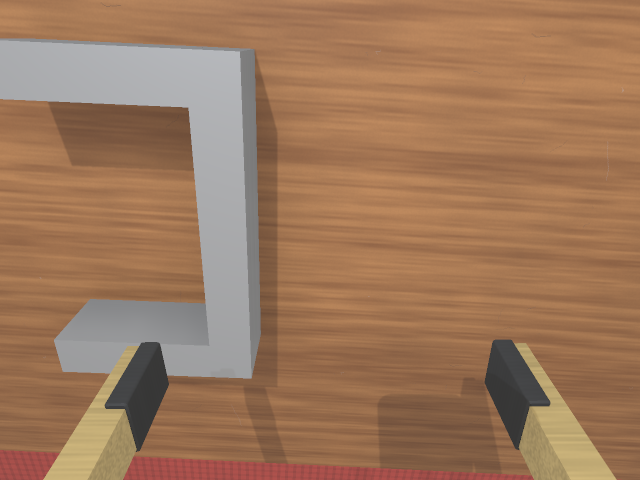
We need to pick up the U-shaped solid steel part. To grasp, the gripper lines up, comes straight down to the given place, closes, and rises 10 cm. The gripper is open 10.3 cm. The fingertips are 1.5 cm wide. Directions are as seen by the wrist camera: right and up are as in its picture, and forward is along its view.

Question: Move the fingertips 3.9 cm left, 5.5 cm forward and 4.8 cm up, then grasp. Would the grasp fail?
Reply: No.
